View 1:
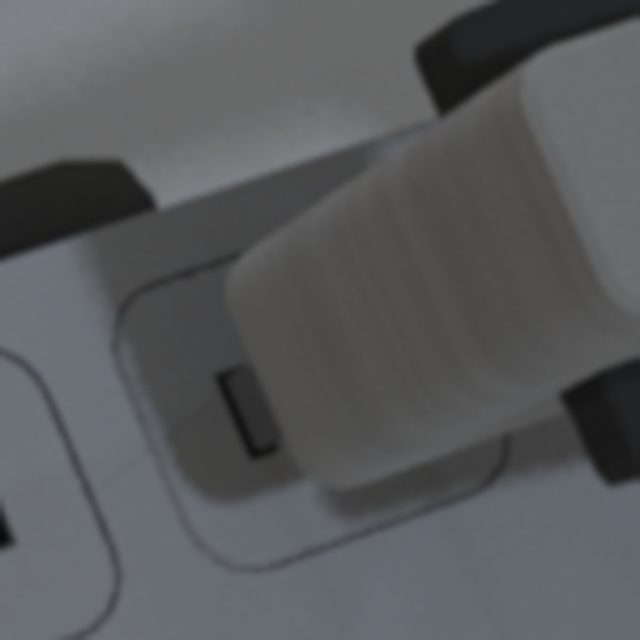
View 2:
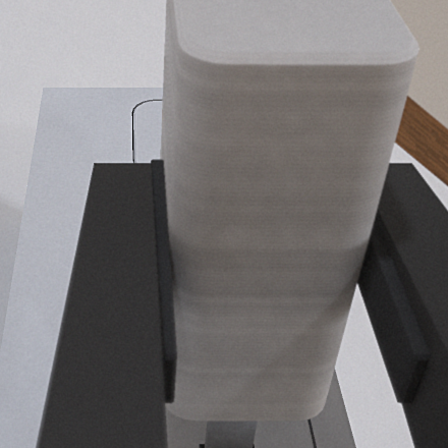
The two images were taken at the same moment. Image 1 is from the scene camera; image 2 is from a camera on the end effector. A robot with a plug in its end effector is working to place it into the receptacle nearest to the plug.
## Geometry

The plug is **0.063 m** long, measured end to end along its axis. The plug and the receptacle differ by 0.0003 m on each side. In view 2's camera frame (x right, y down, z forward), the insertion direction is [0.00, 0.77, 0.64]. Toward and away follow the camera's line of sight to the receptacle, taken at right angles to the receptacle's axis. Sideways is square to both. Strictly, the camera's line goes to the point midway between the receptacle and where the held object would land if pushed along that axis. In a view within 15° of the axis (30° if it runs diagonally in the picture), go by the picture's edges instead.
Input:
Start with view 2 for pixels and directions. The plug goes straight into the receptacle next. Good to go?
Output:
Yes. It's lined up and straight, so push it straight in.
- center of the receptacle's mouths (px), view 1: (313, 389)
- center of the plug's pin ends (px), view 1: (312, 389)
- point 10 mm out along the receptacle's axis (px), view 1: (370, 355)
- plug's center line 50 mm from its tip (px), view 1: (633, 197)
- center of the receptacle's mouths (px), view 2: (223, 415)
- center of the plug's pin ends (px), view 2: (223, 413)
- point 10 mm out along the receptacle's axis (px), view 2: (229, 369)
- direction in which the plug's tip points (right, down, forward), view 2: [0.00, 0.77, 0.64]
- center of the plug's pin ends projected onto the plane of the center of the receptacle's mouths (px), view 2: (222, 414)
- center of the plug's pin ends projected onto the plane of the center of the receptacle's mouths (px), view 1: (312, 389)
